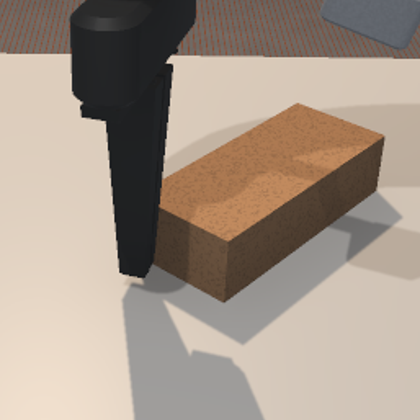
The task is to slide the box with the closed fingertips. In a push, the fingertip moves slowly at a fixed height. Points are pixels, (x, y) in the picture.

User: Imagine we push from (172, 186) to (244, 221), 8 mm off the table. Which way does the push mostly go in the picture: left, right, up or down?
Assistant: right

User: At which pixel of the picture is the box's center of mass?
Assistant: (264, 192)

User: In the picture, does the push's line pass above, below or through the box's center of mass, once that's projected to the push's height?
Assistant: Below it

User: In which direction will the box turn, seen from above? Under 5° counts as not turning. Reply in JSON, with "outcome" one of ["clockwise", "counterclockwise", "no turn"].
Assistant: {"outcome": "counterclockwise"}
